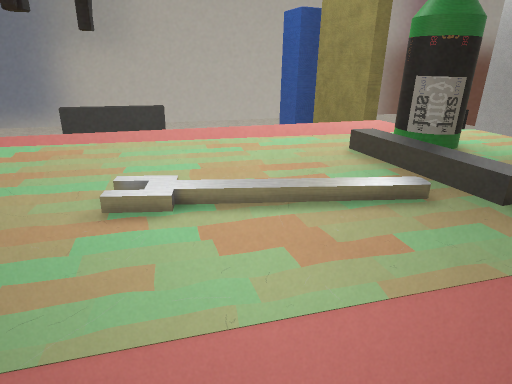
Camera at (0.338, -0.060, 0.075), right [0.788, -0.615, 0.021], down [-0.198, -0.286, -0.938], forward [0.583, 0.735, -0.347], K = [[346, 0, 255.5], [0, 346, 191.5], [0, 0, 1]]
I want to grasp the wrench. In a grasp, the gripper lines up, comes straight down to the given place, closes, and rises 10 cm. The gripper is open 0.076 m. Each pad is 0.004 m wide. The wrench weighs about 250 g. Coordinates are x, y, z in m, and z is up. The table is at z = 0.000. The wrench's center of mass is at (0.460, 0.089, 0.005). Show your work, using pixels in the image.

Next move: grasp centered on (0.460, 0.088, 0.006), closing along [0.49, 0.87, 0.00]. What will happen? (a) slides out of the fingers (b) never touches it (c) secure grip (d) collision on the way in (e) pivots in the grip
Open fingertips: (253, 170) and (275, 215)
Their height above the table: 0.006 m
Way in: clear.
The fingers overlap it by 0.004 m from their tips.
Width at the pads: 0.015 m
Once gripped, the pads press on it head-on.
Weight: about 250 g
Center of mass: (260, 190), 0.001 m horizontally from the middle of where it's gripped
The pads can hold that.
Answer: c
